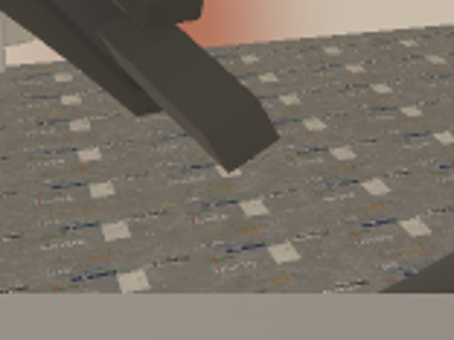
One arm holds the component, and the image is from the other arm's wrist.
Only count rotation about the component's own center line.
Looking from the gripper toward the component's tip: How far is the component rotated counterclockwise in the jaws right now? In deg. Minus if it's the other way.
-28
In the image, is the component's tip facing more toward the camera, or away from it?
Toward
